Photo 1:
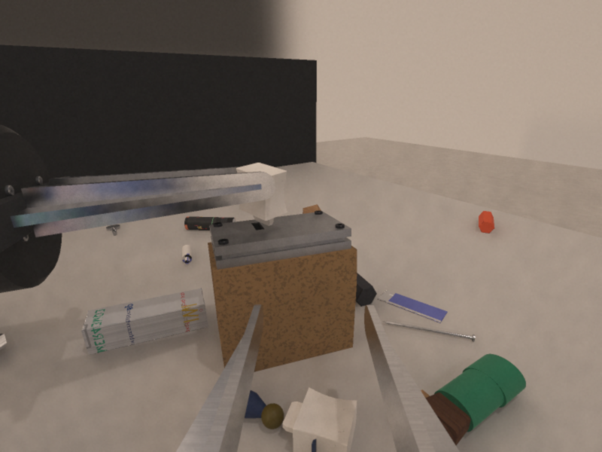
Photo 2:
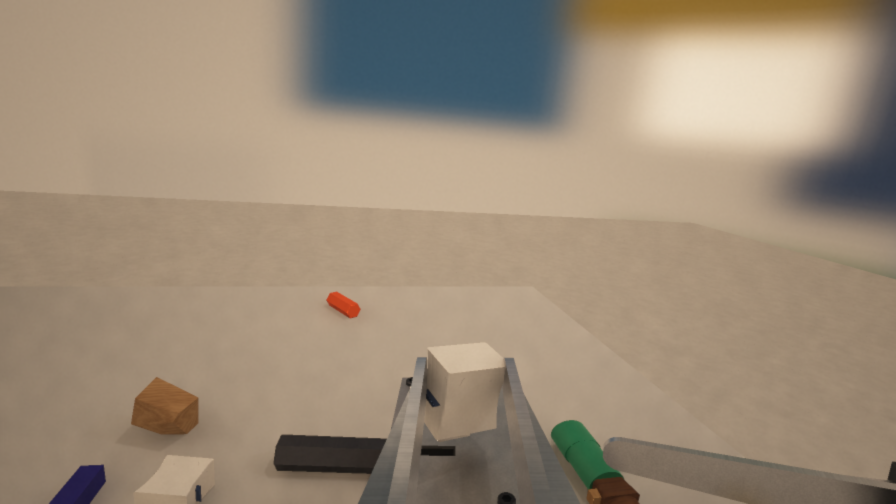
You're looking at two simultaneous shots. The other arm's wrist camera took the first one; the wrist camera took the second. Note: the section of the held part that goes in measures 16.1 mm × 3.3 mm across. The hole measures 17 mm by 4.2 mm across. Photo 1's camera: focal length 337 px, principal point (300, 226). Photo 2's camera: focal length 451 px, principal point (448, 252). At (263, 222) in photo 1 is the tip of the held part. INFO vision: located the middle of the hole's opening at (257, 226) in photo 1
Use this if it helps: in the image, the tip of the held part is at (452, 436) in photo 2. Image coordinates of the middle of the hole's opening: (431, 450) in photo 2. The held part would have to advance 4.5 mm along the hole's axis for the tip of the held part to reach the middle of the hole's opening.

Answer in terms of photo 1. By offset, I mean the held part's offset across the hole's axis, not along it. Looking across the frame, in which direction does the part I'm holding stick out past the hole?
To the right.
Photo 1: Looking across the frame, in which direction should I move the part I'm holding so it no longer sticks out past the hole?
To the left.
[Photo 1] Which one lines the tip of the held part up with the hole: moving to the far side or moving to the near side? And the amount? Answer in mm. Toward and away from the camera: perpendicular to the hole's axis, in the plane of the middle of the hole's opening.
8 mm to the far side
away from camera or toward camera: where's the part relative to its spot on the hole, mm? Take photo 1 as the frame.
toward camera, 8 mm
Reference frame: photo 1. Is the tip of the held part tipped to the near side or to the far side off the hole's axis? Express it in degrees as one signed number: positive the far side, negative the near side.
10
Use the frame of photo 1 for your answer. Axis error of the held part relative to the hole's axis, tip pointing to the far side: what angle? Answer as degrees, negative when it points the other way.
10
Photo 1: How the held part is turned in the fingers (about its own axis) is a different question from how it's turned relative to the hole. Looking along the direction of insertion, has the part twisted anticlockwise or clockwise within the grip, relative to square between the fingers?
anticlockwise
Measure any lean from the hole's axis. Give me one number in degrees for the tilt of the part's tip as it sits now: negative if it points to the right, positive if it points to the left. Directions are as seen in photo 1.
+2°
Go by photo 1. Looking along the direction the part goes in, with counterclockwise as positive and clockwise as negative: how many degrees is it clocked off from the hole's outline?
29°
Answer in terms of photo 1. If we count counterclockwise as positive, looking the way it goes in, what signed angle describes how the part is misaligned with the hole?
29°
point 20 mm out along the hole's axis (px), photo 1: (255, 196)
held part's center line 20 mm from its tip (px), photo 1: (262, 193)
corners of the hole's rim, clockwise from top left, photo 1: (252, 223), (258, 222), (263, 229), (256, 229)
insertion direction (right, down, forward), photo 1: [0.04, 0.96, 0.28]
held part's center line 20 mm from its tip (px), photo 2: (461, 392)
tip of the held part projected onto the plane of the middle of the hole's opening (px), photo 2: (452, 446)
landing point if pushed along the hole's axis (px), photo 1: (263, 228)
